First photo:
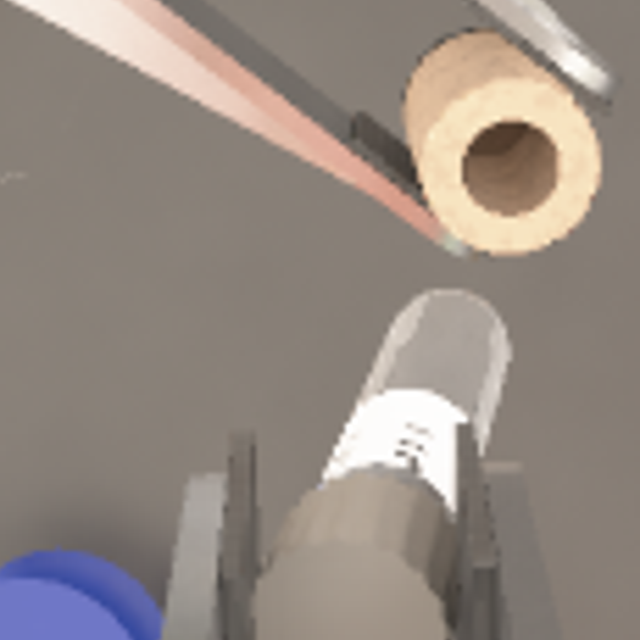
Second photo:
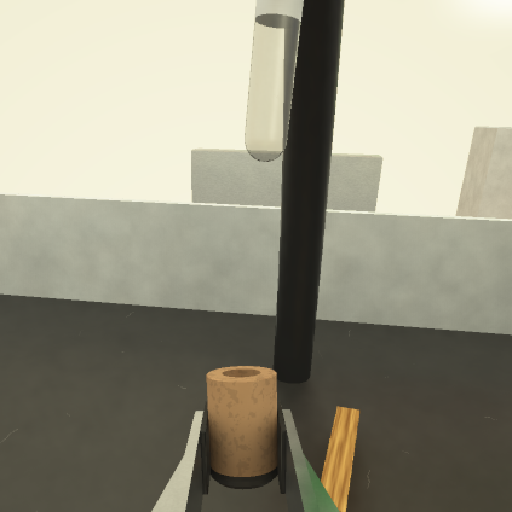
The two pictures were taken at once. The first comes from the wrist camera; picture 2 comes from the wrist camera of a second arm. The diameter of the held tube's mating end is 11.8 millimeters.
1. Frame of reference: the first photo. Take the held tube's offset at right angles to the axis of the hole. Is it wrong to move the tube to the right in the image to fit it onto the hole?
No
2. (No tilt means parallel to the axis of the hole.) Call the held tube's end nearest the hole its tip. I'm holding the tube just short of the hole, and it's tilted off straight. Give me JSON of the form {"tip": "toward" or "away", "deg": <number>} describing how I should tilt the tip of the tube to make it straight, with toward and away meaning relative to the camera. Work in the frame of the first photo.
{"tip": "toward", "deg": 4}
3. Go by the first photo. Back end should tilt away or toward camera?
away
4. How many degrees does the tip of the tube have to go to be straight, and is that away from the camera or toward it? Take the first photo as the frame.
4°, toward the camera
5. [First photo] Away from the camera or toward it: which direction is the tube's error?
Toward the camera.
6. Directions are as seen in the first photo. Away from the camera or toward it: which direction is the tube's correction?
Away from the camera.
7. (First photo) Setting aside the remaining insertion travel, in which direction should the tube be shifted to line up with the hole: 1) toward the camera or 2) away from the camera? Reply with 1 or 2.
2
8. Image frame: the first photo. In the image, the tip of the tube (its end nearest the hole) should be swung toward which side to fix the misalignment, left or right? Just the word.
left
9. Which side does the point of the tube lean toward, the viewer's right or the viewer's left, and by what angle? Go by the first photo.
The viewer's right, 11°
